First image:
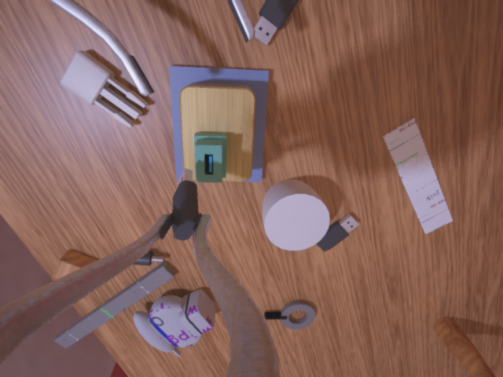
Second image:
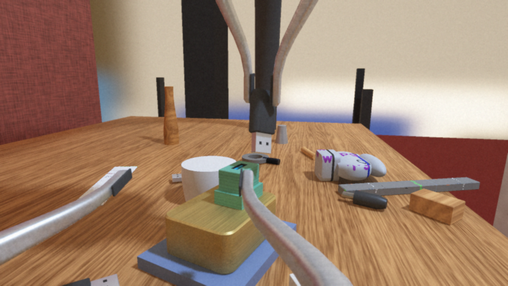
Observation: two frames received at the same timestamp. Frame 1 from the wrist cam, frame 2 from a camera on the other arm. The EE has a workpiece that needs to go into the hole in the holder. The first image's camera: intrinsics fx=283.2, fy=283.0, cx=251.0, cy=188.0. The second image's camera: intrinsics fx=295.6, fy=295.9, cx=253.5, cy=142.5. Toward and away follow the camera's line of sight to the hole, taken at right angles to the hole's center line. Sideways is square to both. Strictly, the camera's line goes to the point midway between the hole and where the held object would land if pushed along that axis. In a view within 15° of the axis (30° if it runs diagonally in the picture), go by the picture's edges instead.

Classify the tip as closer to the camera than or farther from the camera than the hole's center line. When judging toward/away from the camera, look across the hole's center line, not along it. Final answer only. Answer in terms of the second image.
closer

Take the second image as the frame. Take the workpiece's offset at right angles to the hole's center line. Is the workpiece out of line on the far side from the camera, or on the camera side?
On the camera side, 2 mm.

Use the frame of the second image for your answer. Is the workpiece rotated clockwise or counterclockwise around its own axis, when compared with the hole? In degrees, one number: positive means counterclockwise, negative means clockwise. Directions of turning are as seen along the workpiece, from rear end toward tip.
-24

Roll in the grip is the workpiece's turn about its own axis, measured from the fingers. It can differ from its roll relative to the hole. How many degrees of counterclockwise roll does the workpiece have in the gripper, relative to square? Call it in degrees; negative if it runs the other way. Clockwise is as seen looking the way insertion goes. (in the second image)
-29

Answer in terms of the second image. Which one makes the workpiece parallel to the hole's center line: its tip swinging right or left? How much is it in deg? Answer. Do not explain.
2° right

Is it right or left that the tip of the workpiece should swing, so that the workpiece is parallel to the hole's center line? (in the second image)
right

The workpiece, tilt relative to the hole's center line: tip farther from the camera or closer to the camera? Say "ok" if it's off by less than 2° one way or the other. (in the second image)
closer

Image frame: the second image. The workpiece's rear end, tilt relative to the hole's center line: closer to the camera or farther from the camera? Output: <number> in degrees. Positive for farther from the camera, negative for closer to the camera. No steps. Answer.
20
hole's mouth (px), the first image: [208, 164]
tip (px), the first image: [184, 176]
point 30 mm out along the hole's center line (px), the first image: [204, 185]
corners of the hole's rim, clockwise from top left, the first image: [204, 154], [213, 154], [213, 174], [204, 174]
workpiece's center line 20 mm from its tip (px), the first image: [184, 202]
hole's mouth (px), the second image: [239, 166]
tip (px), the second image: [261, 153]
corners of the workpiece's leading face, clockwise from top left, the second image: [250, 152], [255, 152], [271, 153], [266, 154]
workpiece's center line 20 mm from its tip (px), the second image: [262, 120]
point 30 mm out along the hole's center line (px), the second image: [239, 117]
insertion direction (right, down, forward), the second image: [-0.01, 0.98, 0.22]
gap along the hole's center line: 9 mm
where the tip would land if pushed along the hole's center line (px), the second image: [260, 167]
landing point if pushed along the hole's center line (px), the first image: [187, 171]

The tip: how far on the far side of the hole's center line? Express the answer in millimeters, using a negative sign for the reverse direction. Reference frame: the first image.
8

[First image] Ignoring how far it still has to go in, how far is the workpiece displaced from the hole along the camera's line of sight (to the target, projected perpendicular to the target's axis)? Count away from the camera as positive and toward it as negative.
+8 mm
